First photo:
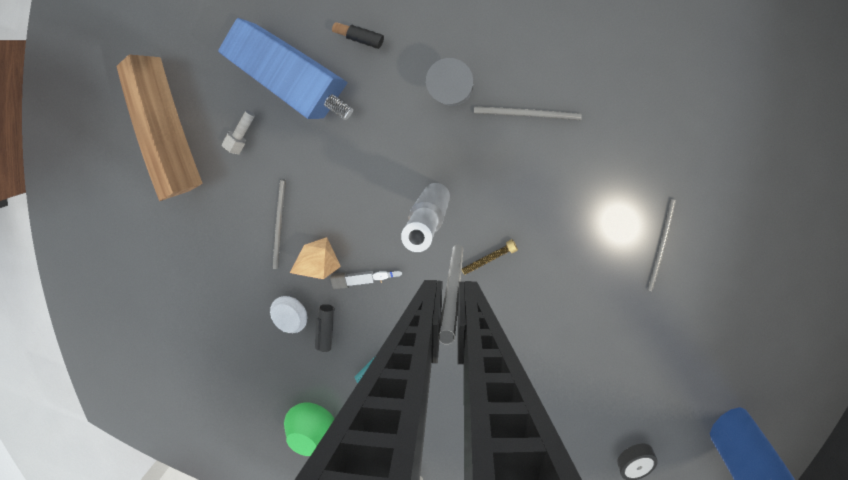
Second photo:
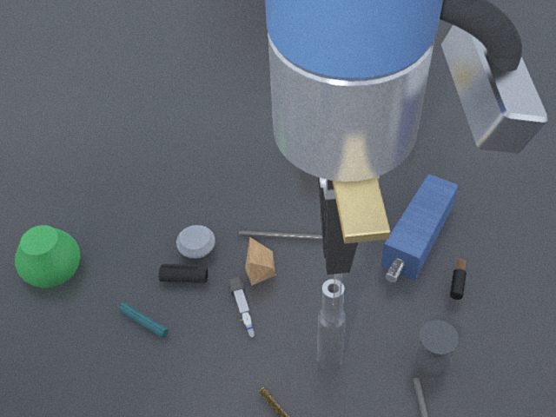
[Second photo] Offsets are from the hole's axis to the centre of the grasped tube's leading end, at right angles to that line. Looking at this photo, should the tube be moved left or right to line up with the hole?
It should be moved left.
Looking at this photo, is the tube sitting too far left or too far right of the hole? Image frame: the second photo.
It's sitting too far right.
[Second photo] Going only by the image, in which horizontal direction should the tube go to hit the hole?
Leftward
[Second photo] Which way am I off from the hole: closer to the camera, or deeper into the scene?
Closer to the camera.
